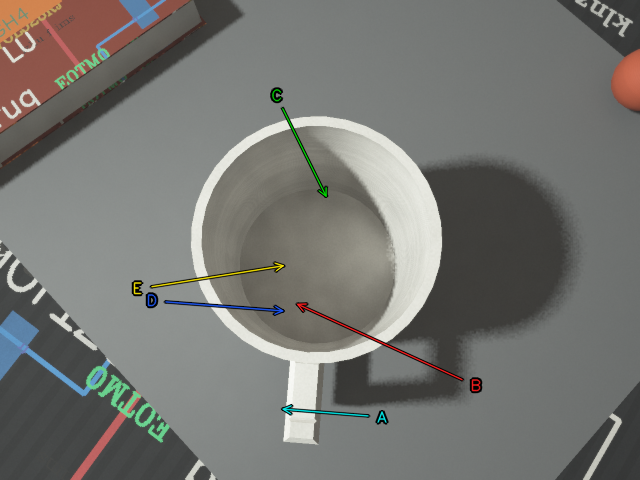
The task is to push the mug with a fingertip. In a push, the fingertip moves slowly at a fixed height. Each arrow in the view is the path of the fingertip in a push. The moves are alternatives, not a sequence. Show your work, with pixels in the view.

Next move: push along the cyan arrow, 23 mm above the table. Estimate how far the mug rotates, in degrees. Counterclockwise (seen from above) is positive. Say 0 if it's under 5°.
Center of mass: [316, 268]
Path: [368, 415] to [283, 409]
Looking along the push, its line passes 61 mm left of the center of mass.
Pushing on the left turns it clockwise.
Answer: -23

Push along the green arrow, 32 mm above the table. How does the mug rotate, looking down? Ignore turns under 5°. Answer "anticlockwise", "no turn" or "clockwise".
Center of mass: [316, 268]
Path: [282, 108] to [326, 196]
Looking along the push, its line passes 18 mm left of the center of mass.
Pushing on the left turns it clockwise.
Answer: clockwise
